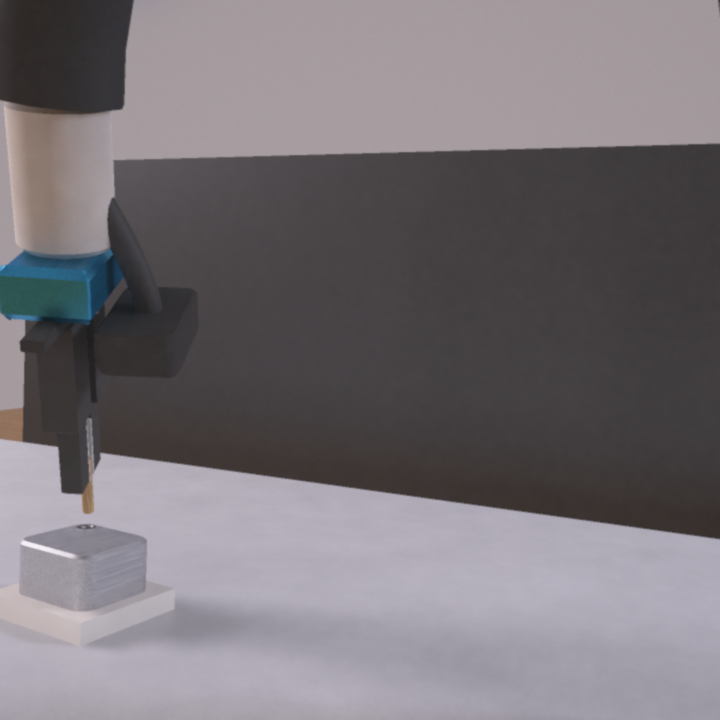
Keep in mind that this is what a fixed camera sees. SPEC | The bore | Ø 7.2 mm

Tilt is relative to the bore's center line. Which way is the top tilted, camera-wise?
Toward the camera.

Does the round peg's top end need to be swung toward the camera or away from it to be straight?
The top end needs to be swung away from the camera.

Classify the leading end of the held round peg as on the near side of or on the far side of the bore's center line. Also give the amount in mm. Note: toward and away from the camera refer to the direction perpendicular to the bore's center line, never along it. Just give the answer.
Far side, 0.7 mm

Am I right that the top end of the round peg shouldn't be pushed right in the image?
No

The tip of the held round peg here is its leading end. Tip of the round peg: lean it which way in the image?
Left

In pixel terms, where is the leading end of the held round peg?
[88, 511]

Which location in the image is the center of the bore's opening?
[86, 526]

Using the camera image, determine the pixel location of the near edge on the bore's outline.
[86, 528]

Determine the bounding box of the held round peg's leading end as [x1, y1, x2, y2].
[82, 508, 94, 514]

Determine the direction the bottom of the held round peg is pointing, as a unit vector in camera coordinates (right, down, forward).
[-0.07, 0.91, 0.40]

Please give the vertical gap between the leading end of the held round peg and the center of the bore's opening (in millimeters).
8.8 mm

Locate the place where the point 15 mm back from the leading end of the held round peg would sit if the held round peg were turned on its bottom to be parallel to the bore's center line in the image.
[89, 485]

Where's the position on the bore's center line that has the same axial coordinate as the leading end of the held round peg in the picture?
[86, 511]
